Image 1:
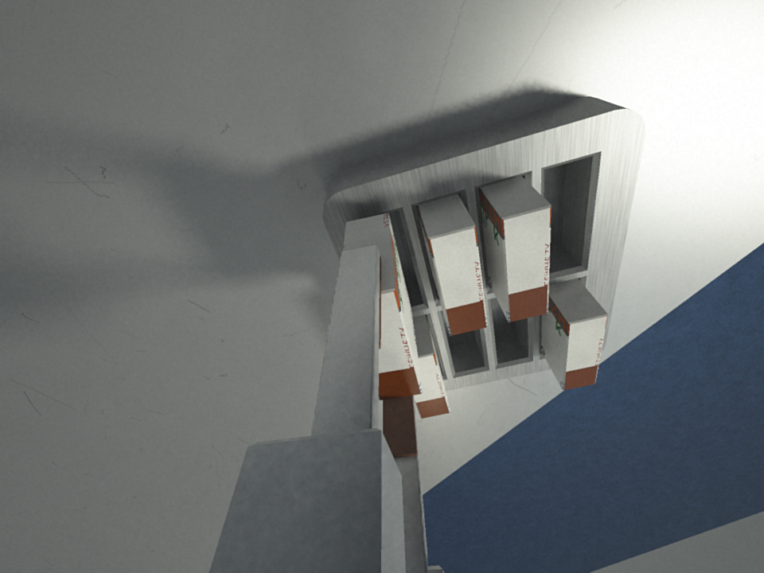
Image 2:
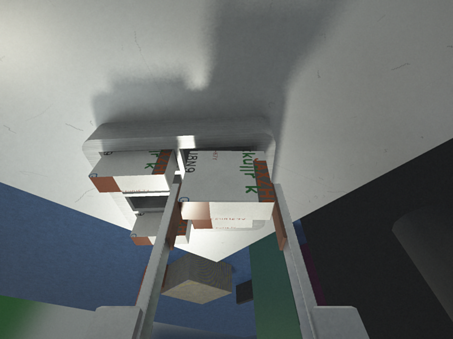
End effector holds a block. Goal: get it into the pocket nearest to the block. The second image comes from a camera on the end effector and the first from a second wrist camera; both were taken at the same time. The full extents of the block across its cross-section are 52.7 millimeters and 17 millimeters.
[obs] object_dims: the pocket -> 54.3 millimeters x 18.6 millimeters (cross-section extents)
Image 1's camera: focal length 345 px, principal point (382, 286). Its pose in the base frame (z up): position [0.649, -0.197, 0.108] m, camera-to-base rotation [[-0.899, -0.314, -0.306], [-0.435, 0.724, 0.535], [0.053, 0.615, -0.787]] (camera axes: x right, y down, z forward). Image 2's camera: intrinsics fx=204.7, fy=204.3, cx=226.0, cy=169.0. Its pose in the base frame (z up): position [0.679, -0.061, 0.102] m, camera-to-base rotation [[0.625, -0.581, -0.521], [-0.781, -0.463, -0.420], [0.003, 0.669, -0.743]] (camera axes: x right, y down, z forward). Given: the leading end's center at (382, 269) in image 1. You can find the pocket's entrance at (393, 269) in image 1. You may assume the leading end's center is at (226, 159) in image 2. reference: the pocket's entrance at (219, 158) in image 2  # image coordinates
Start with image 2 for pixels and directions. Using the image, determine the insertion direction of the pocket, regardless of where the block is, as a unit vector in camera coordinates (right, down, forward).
[0.00, -0.67, 0.74]
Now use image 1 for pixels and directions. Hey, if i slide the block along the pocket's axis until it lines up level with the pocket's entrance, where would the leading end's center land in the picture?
(381, 260)
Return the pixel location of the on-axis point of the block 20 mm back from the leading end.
(383, 299)
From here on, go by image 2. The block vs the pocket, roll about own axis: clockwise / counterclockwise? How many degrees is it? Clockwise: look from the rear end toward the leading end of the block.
3° clockwise
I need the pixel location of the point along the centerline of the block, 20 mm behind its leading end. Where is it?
(226, 178)
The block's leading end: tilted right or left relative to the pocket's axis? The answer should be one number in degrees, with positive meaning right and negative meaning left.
1
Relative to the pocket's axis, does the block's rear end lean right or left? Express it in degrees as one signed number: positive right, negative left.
-1
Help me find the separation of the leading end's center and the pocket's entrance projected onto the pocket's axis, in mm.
6.9
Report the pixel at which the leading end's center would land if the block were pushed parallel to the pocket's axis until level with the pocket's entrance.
(226, 154)
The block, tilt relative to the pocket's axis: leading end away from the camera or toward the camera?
away
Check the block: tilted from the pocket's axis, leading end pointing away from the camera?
yes
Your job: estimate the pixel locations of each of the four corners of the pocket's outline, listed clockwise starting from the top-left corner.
(182, 150), (254, 147), (253, 166), (186, 168)
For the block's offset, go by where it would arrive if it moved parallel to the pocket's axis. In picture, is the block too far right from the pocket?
Yes
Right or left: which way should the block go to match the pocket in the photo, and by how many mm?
Left, 6.0 mm
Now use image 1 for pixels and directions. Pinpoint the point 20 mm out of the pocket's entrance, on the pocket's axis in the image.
(397, 296)
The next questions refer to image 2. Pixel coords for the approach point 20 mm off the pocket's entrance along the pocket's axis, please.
(218, 176)
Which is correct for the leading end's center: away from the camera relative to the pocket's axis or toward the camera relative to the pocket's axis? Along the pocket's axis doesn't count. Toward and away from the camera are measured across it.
toward
